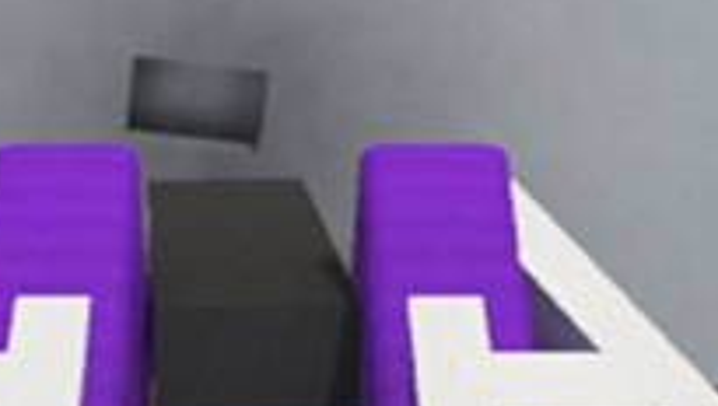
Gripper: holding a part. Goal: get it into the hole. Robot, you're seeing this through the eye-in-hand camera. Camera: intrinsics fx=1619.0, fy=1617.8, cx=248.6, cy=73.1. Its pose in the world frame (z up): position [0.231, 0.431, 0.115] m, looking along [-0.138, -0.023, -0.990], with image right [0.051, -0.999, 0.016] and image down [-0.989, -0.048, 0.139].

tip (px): x=224, y=223
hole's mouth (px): x=196, y=105
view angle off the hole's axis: 9 deg
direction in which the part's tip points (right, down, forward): [-0.07, -0.15, 0.99]
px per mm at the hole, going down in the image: 14.4
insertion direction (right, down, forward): [-0.02, -0.14, 0.99]
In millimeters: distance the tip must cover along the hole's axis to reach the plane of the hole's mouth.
Unclear when looking along the axis: probably 15 to 27 mm. A side view would help.
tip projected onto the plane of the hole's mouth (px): x=224, y=157
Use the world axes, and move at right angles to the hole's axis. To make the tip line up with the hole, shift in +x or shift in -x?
+x
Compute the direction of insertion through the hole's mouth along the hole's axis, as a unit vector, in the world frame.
[0.00, 0.00, -1.00]
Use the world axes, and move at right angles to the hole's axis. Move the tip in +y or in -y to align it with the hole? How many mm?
2.1 mm +y
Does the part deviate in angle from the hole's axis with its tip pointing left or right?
left
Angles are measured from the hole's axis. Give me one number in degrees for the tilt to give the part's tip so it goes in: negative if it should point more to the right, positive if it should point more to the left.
-3°
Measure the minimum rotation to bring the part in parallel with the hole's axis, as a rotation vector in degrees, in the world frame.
[-3, 0, 0]
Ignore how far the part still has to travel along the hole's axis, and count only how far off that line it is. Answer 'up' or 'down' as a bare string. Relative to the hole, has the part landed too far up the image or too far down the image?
down
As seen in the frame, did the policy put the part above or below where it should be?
Below
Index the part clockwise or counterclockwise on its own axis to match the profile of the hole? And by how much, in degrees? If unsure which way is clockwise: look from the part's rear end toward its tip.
7 deg clockwise
